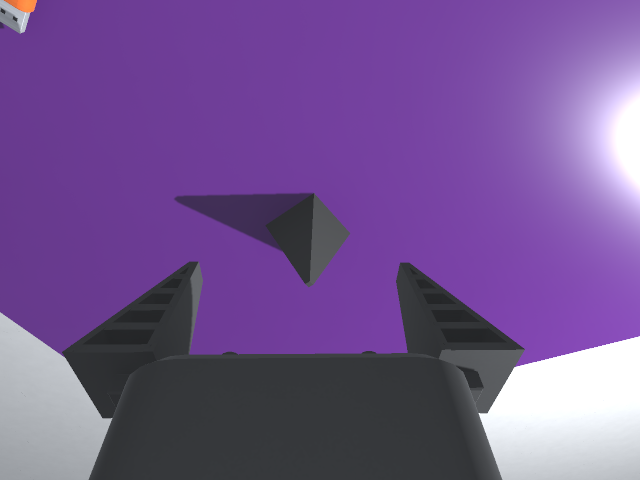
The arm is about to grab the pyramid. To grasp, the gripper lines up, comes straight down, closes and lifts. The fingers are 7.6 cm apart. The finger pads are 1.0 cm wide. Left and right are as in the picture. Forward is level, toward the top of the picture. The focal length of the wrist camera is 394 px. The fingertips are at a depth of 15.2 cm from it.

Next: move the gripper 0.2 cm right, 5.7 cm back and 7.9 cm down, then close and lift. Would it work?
No.

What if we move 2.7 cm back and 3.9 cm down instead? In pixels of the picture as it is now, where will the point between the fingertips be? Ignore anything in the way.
[302, 256]

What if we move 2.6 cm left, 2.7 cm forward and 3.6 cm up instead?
[199, 292]
